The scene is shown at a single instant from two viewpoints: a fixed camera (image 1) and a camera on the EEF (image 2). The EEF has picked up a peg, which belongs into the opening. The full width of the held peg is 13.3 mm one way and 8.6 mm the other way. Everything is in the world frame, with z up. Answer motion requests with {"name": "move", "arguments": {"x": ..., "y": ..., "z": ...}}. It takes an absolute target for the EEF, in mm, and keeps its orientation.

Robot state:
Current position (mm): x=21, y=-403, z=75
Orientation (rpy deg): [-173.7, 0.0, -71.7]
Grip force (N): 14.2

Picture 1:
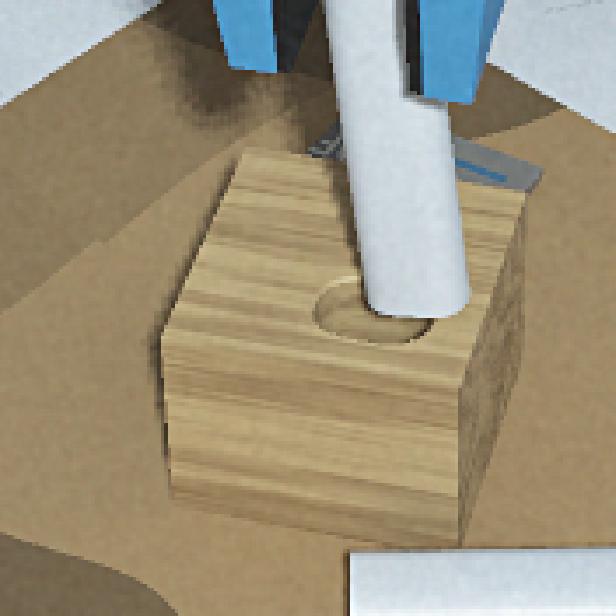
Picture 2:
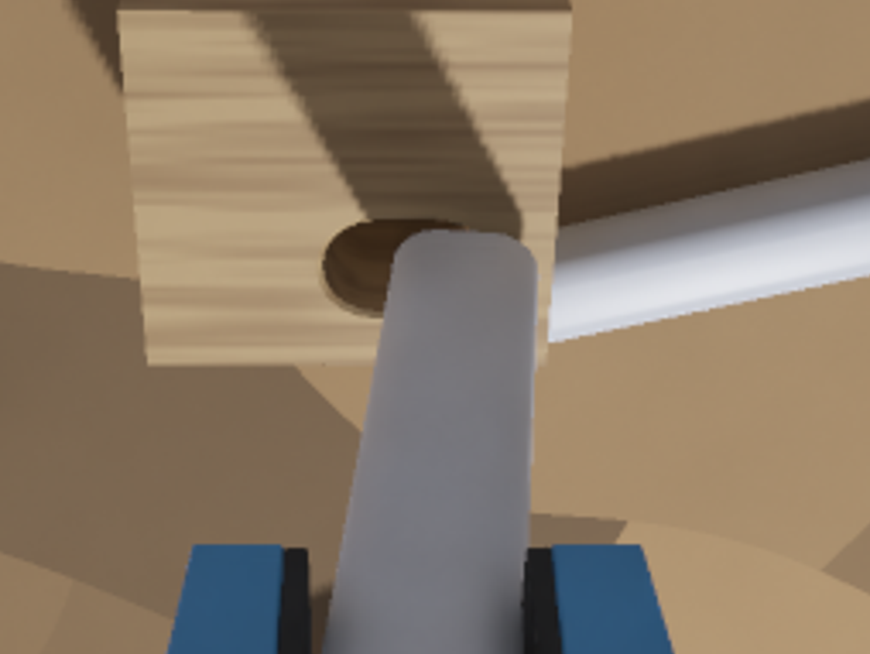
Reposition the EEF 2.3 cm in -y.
{"name": "move", "arguments": {"x": 21, "y": -426, "z": 75}}
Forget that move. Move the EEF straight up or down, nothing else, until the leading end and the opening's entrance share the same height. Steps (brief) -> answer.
Now at x=21, y=-403, z=75
Move by x=0, y=0, z=-2
x: 21 + 0 = 21
y: -403 + 0 = -403
z: 75 - 2 = 73
So: {"name": "move", "arguments": {"x": 21, "y": -403, "z": 73}}
